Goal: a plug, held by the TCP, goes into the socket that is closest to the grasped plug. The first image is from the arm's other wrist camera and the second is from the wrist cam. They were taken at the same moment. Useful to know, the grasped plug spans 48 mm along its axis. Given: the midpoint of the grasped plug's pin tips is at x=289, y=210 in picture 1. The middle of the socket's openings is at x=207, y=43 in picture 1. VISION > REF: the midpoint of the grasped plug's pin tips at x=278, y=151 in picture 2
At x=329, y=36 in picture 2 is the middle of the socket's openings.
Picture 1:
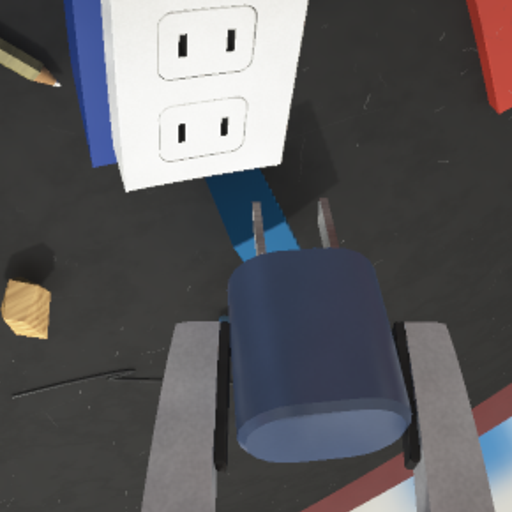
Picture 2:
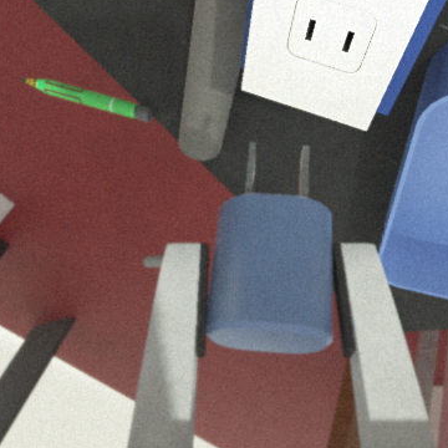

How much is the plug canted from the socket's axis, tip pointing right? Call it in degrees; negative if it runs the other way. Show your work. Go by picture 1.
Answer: Tip at x=289, y=210
30 mm back along its center line: x=310, y=336
If it were straight, that would be at x=353, y=339
The difference has a component of 36.1 px left
At about 6.14 px/mm, that's 36.1 / 6.14 = 5.9 mm
Its rear end leans asin(5.9 / 30) = 11° that way, so its tip points right
Answer: +11

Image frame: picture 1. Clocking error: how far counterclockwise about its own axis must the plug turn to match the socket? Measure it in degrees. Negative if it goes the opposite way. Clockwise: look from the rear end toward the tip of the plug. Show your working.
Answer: Across its tip, its midline runs from x=252, y=213 to x=325, y=208
Matched to the socket, that would run from x=252, y=210 to x=325, y=211
So it's rolled about 6° counterclockwise
Answer: -6

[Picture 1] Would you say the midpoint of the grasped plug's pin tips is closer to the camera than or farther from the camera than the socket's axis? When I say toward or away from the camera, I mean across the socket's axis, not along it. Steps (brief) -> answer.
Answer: Picture 1: tip at x=289, y=210, socket at x=207, y=43
Picture 2: tip at x=278, y=151, socket at x=329, y=36
Let g be the gap along the axis, d the offset away from picture 1's camera, and s the offset to the right in picture 1
s ≈ -1.6 mm
In picture 1 it looks 35.4 mm out along the axis: 0.55 g + 0.83 d + 0.01 s = 35.4
In picture 2 it looks 27.2 mm out along the axis: 0.51 g - 0.73 d + 0.46 s = 27.2
Solving: g = 59.5 mm, d = 3.3 mm
Answer: Farther

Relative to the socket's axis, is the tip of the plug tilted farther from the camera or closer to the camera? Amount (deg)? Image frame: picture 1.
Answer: Farther, 11 degrees

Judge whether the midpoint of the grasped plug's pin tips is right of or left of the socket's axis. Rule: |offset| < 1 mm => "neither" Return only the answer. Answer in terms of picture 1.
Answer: Left

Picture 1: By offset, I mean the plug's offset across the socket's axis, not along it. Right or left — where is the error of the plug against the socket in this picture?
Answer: Left
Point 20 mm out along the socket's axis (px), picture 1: x=230, y=83
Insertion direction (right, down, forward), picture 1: [-0.34, -0.83, 0.45]
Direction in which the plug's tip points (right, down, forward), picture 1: [-0.09, -0.81, 0.58]
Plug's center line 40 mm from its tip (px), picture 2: x=269, y=303
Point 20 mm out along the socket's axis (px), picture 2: x=313, y=71
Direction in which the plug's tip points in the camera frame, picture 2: [0.09, -0.89, 0.44]
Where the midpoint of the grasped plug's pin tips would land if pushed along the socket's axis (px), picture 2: x=332, y=26
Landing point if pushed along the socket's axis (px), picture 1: x=206, y=54
